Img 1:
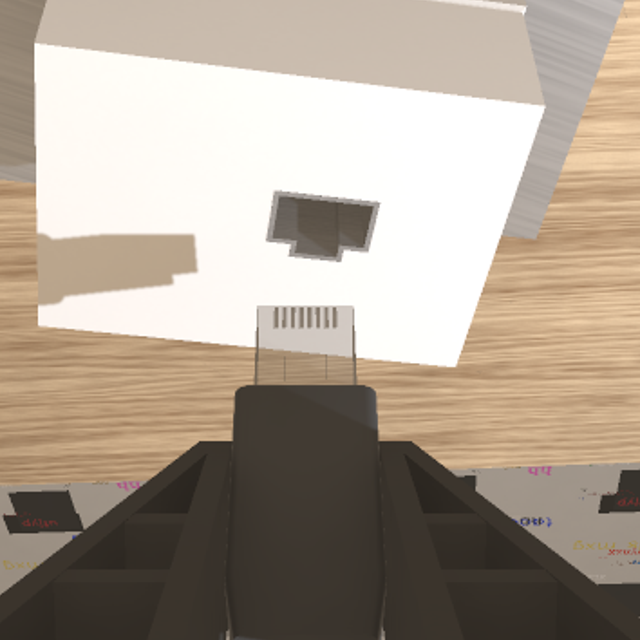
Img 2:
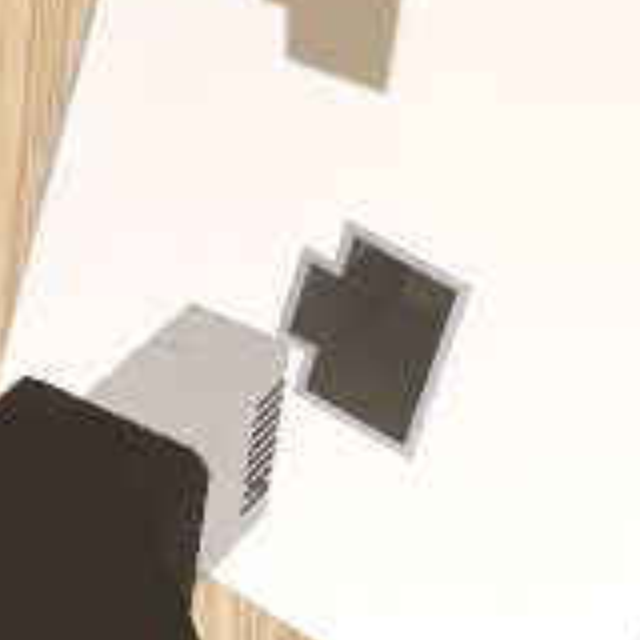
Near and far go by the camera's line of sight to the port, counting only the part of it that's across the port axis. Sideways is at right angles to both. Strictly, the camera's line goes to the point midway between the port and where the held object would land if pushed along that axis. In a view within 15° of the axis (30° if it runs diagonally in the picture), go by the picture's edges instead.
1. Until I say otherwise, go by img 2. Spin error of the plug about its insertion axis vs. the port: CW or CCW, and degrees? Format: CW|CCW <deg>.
CCW 8

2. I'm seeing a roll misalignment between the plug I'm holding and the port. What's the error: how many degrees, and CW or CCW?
8° CCW

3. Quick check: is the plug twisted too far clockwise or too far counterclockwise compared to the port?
counterclockwise

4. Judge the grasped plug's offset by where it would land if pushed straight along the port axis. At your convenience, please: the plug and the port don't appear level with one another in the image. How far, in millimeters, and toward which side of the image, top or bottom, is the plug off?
Toward the top, 3.4 mm
